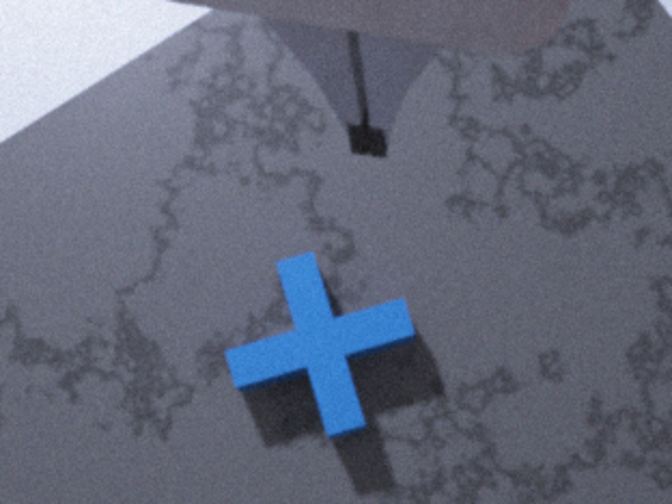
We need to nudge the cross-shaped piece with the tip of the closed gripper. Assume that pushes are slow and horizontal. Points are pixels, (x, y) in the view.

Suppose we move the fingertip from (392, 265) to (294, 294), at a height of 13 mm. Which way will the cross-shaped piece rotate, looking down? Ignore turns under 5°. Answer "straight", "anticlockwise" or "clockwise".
anticlockwise
